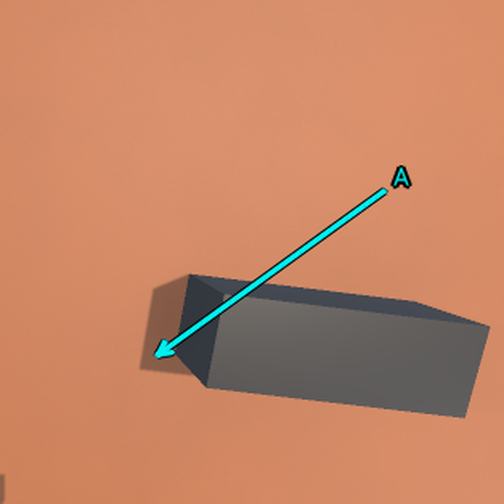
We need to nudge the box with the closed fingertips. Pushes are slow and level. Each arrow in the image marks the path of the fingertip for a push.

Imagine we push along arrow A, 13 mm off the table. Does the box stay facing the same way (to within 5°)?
No.
